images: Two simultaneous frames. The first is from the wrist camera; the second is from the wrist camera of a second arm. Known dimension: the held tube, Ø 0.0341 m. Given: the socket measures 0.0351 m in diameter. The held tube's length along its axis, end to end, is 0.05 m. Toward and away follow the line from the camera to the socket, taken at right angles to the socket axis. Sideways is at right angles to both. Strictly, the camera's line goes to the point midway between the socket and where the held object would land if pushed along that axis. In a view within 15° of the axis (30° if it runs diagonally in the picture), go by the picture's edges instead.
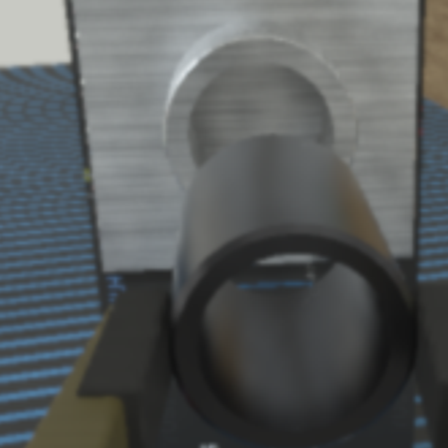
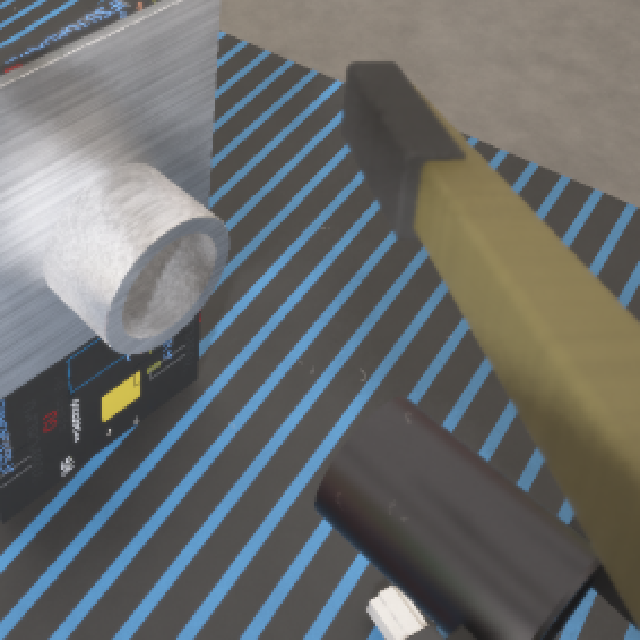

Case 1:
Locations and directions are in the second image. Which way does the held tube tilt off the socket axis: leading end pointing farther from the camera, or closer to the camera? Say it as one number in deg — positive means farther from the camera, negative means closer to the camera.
0
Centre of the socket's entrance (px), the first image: [261, 135]
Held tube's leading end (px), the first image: [275, 227]
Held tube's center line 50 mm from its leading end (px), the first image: [295, 345]
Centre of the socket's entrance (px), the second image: [170, 286]
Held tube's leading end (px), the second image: [363, 455]
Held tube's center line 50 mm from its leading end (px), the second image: [557, 623]
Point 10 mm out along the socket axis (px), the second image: [195, 307]
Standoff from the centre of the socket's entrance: 68 mm
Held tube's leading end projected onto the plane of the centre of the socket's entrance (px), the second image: [169, 287]
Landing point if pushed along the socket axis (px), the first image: [260, 136]

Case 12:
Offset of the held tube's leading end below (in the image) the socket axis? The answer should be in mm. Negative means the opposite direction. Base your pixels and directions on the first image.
0
